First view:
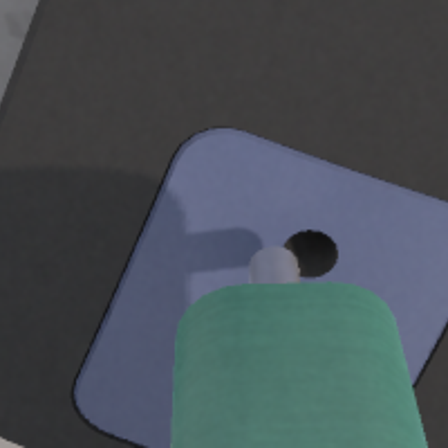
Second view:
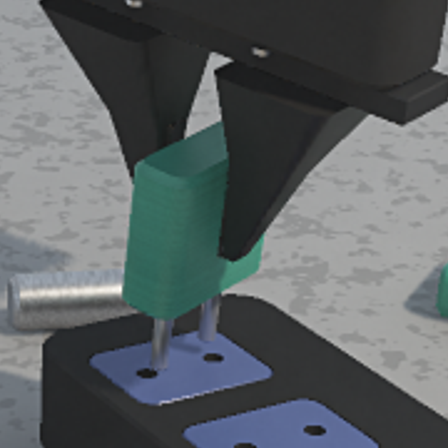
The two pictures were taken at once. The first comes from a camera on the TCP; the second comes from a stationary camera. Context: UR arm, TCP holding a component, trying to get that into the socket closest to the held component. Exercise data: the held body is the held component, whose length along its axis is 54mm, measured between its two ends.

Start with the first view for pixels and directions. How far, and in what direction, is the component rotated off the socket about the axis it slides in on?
20.7 degrees counterclockwise
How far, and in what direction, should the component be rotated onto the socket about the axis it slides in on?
20.7 degrees clockwise
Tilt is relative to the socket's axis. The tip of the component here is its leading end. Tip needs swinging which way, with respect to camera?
Away from the camera.
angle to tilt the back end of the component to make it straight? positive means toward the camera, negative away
+2.0°
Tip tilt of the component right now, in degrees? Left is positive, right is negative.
+5.8°
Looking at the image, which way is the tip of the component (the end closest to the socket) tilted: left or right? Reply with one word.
left
